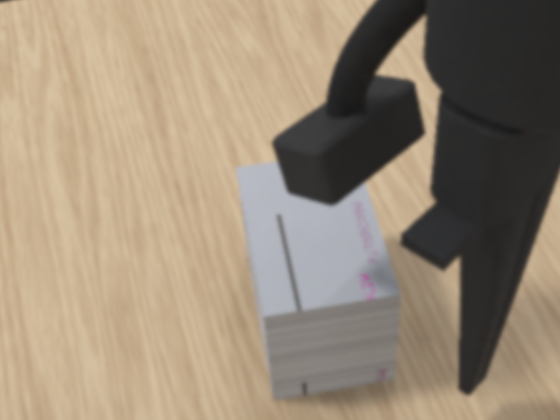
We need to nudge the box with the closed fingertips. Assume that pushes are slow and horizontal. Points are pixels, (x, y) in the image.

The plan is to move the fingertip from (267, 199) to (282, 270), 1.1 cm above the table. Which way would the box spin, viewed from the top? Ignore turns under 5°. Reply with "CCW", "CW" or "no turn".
CCW
